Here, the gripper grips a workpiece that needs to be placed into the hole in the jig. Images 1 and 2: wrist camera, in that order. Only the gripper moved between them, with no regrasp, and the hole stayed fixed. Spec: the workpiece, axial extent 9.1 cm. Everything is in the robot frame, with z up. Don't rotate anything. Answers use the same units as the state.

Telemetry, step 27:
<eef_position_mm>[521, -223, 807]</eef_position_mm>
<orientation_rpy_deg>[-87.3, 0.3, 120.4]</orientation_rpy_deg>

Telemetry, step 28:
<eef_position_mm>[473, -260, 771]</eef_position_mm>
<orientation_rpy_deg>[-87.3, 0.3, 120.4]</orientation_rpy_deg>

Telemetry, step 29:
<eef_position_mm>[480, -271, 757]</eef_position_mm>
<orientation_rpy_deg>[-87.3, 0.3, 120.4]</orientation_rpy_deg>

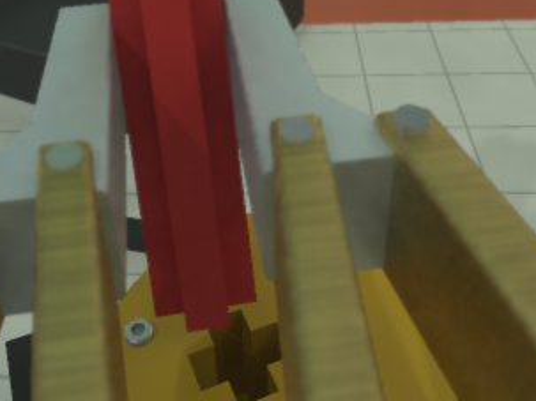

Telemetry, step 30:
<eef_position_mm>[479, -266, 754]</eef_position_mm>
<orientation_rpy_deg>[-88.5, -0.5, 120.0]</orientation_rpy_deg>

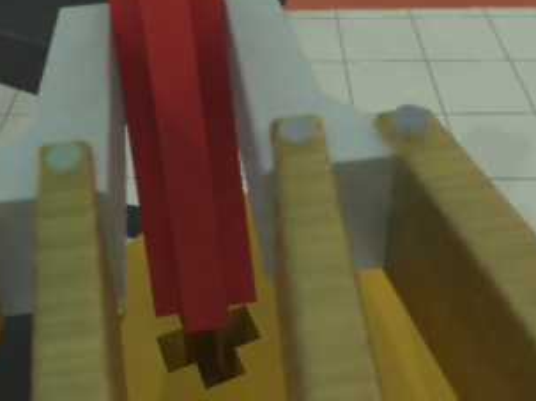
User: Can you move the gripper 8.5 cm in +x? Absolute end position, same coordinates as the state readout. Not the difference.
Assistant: [564, -266, 754]
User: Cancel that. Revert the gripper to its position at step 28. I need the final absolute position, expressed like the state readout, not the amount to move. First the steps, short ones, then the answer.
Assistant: Now at [479, -266, 754]
Move by [-6, 6, 17]
x: 479 - 6 = 473
y: -266 + 6 = -260
z: 754 + 17 = 771
Answer: [473, -260, 771]
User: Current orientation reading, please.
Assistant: [-88.5, -0.5, 120.0]
